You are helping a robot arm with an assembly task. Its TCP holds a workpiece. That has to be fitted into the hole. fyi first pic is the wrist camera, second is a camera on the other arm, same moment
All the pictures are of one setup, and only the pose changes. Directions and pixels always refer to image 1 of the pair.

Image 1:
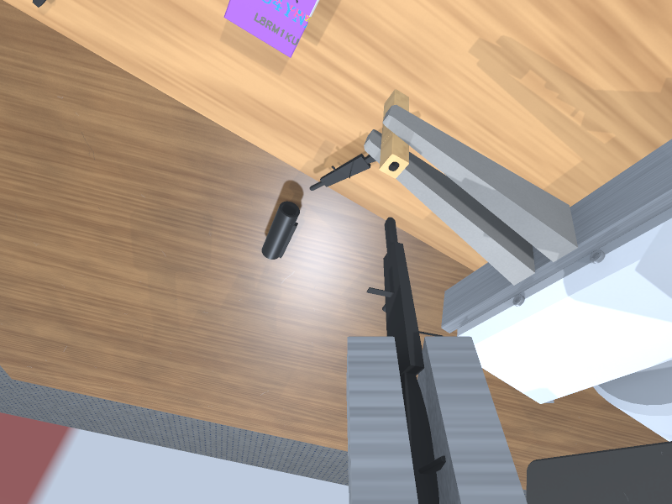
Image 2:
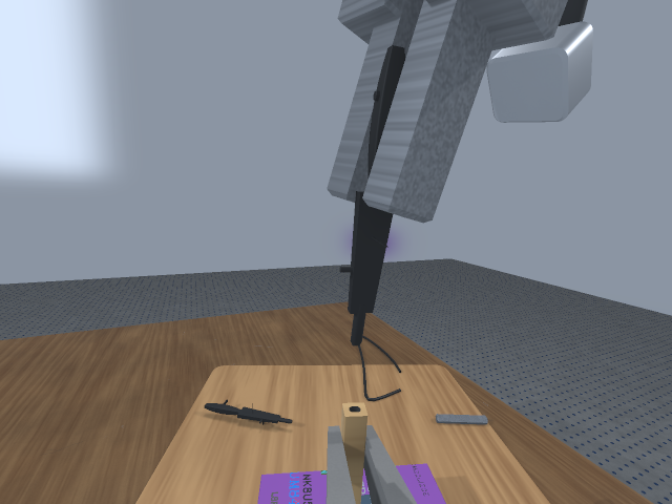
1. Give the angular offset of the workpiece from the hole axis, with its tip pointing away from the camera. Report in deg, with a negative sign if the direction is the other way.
-1

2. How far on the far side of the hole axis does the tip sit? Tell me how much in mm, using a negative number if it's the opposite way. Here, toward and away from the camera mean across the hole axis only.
1.0

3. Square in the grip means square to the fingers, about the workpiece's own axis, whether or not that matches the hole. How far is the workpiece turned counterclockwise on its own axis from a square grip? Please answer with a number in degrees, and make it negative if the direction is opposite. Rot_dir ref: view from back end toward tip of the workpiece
-19

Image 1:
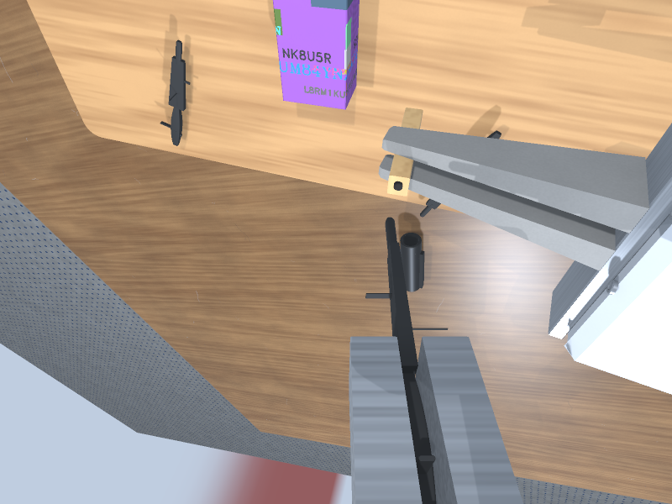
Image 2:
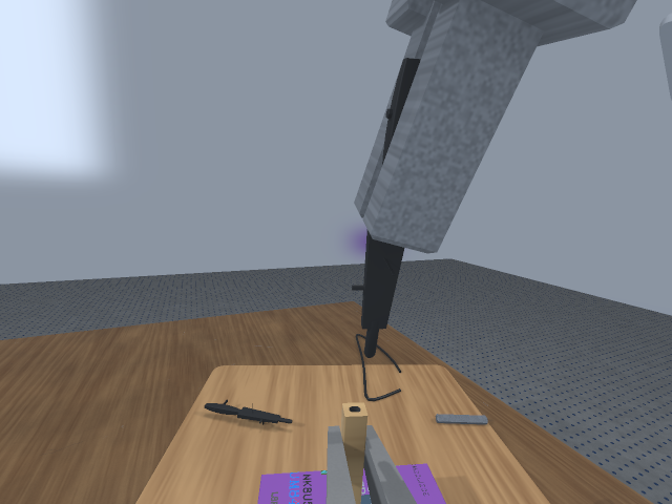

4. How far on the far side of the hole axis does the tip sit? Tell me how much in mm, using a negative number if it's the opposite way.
-3.6

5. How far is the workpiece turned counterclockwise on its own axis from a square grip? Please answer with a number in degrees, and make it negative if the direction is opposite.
0

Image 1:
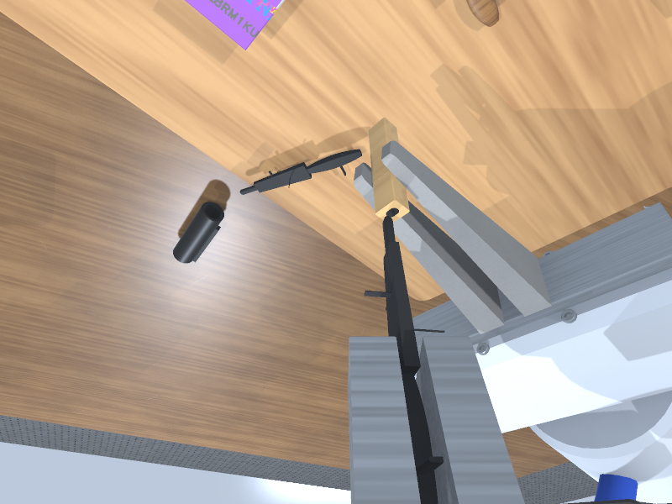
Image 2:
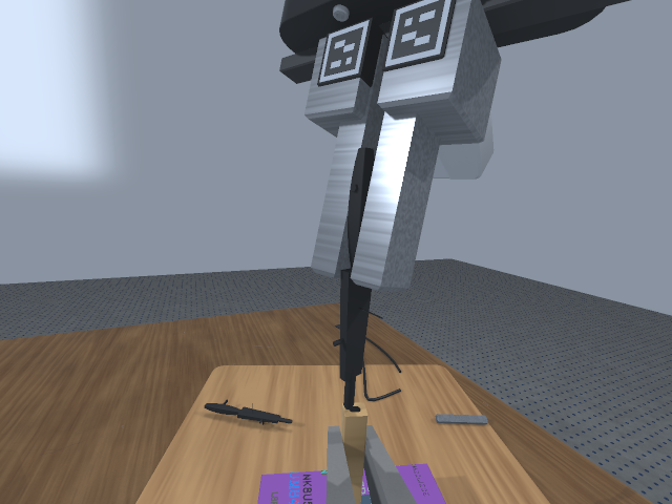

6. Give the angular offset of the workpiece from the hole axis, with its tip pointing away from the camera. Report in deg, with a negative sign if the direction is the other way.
-1

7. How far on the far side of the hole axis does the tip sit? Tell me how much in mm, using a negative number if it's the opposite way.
1.4

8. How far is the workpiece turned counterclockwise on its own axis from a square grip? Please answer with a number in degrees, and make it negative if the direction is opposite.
-9

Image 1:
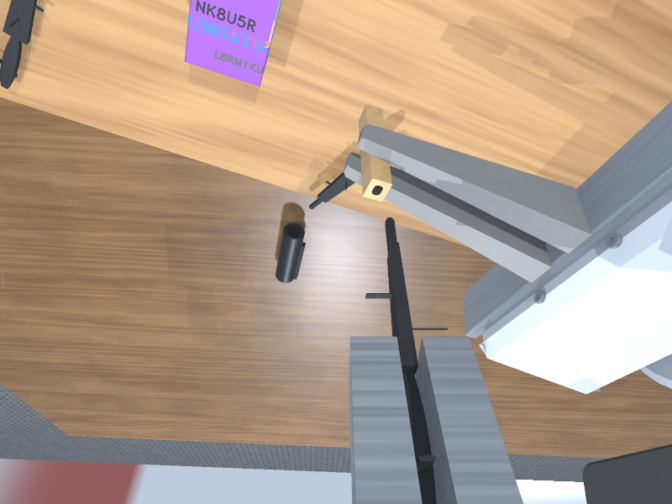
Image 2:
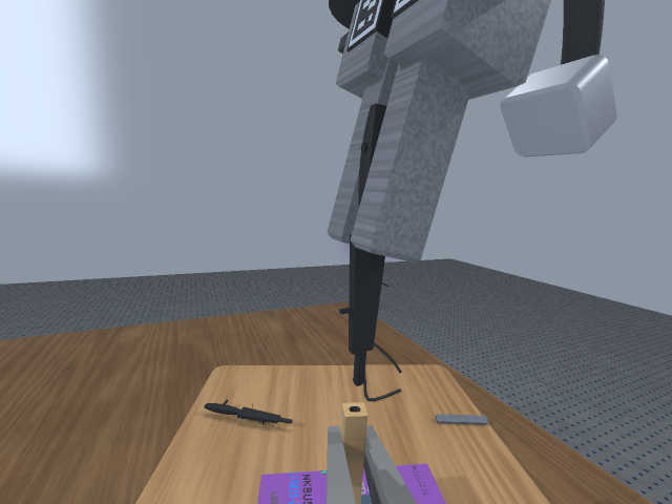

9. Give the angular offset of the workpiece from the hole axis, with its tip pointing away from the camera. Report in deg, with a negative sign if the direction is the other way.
0

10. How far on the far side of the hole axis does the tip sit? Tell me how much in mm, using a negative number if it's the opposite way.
1.6

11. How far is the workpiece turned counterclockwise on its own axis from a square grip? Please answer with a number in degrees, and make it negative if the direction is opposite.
0
